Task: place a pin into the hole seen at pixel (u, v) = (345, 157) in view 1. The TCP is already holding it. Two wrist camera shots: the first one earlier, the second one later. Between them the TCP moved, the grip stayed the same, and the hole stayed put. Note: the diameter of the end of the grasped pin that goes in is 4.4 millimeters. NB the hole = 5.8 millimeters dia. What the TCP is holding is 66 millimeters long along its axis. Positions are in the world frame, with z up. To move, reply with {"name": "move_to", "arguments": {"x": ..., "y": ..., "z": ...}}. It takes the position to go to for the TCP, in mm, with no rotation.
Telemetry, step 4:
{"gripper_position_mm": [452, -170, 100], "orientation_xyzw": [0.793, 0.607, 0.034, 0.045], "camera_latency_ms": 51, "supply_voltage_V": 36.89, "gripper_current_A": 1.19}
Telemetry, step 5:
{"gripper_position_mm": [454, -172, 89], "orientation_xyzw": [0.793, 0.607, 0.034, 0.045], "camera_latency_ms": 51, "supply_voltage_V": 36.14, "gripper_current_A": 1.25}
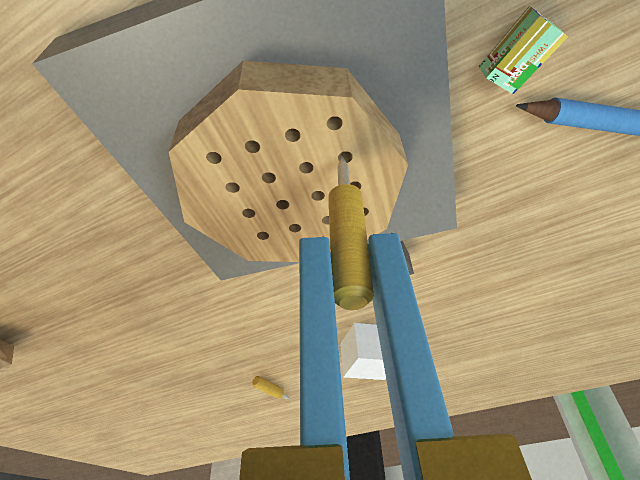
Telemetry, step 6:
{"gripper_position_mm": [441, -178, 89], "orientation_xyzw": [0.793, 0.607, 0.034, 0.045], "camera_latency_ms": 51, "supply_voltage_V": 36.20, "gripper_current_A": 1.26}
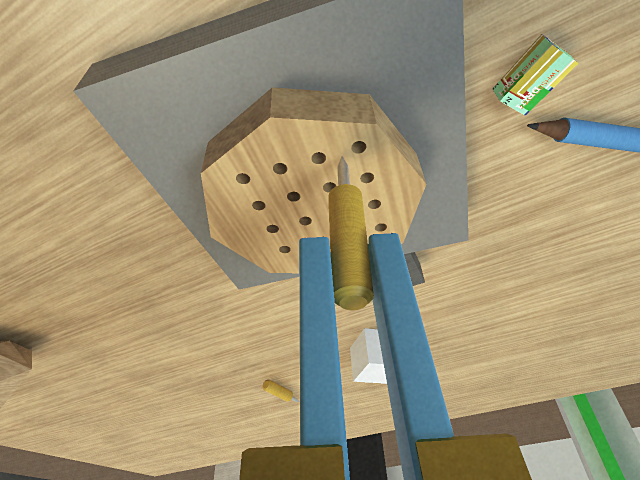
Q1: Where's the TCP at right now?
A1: [441, -178, 89]
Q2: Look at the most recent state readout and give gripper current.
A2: 1.26 A
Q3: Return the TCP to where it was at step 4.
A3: {"name": "move_to", "arguments": {"x": 452, "y": -170, "z": 100}}
